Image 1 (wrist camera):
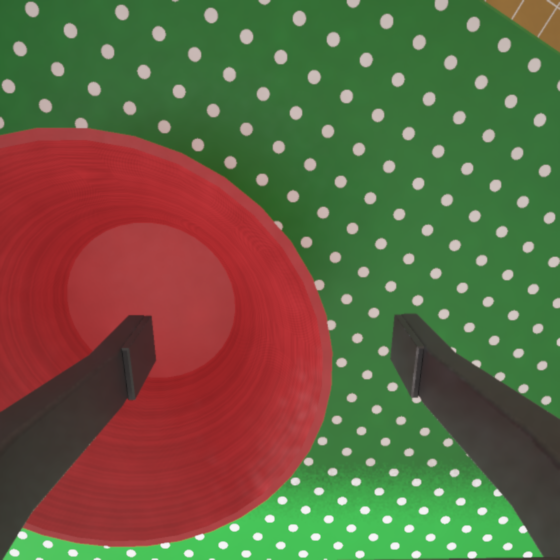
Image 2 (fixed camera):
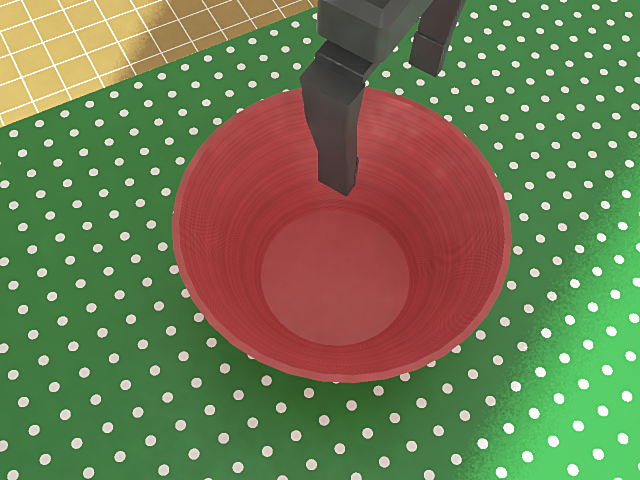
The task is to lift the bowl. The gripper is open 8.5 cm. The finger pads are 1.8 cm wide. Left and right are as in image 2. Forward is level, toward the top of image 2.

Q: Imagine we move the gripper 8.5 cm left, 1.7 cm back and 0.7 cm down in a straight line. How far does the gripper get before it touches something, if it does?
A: About 4.2 cm
